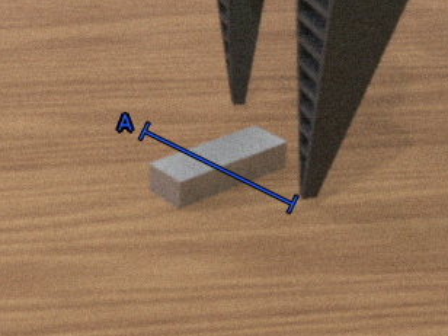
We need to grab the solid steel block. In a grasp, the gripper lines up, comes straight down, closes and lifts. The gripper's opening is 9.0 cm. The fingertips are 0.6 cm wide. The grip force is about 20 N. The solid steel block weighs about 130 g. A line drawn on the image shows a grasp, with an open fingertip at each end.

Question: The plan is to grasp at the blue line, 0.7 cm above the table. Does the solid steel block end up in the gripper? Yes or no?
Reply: Yes
